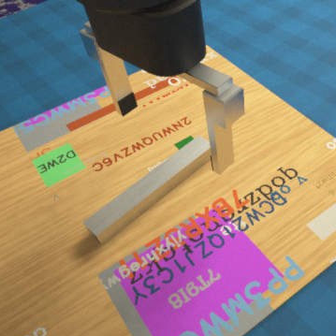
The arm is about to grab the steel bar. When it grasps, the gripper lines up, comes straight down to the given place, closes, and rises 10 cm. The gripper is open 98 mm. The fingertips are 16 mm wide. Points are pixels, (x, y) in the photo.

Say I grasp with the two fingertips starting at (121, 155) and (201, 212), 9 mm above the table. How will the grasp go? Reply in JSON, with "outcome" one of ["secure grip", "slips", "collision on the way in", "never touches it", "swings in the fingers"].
{"outcome": "secure grip"}
